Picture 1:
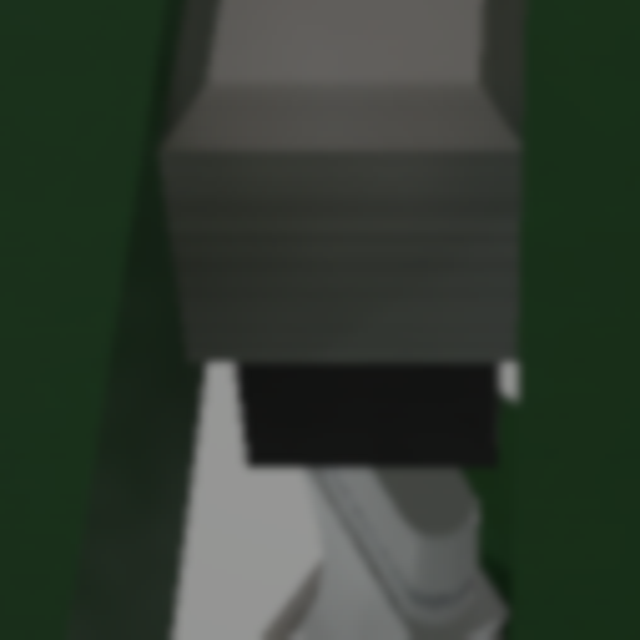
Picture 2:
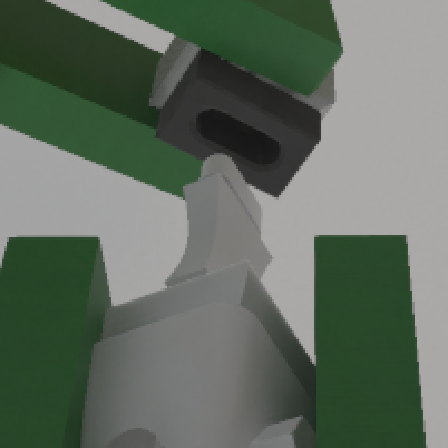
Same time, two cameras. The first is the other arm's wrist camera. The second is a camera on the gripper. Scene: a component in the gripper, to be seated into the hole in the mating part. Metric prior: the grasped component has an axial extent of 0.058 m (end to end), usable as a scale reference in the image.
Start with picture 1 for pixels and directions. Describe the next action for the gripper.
Tilt the component's rear end 3° right, pivoting on its tip. Turn it 33° counterclockwise, as seen from its rear end. Then slide it straight in.
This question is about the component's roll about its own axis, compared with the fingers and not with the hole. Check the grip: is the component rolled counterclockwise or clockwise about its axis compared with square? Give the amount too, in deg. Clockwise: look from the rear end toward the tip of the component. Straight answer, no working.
25° counterclockwise
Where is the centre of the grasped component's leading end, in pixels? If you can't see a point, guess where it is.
[399, 446]
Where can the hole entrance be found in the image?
[387, 296]
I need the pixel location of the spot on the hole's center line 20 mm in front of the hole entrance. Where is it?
[404, 552]
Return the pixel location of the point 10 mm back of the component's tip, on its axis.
[397, 567]
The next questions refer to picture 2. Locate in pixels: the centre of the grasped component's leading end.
[233, 188]
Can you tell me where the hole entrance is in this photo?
[237, 140]
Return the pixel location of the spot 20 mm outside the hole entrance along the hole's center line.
[228, 232]
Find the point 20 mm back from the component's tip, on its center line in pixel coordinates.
[218, 302]
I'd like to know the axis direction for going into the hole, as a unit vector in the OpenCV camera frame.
[0.01, -0.48, 0.88]
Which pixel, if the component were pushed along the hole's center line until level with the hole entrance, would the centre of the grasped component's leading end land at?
[238, 139]
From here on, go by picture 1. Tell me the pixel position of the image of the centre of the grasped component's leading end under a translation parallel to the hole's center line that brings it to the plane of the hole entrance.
[389, 296]
